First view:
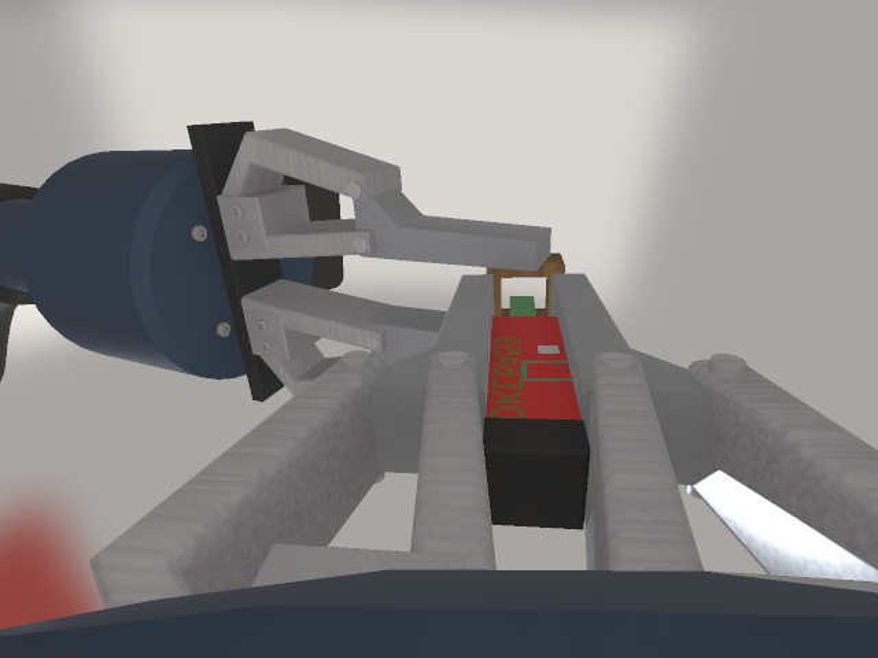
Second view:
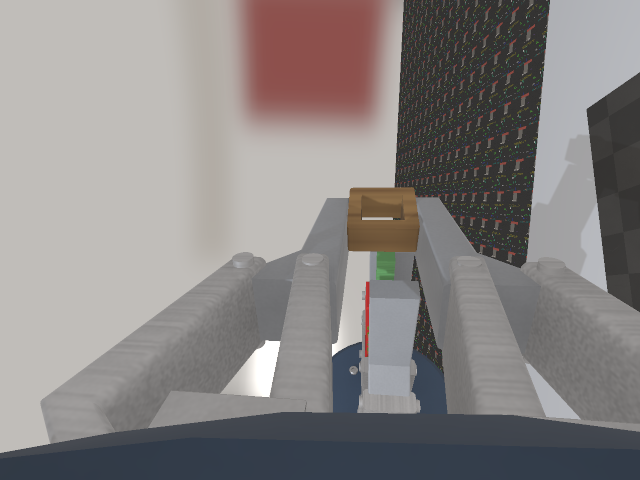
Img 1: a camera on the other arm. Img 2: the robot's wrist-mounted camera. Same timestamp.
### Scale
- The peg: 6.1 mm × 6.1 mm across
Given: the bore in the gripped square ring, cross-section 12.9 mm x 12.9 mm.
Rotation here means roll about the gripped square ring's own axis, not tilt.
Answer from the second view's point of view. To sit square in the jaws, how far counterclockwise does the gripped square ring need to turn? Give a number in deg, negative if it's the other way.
0
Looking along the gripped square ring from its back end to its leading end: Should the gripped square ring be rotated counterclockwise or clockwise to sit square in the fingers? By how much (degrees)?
0°
